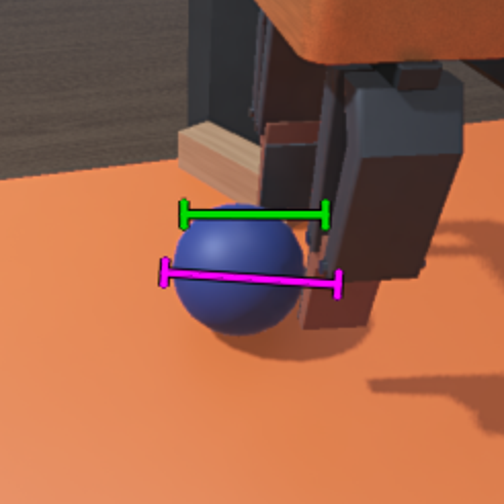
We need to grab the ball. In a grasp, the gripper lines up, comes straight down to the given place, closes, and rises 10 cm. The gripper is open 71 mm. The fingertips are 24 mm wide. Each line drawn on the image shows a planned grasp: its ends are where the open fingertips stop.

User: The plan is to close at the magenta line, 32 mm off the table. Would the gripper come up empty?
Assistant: No
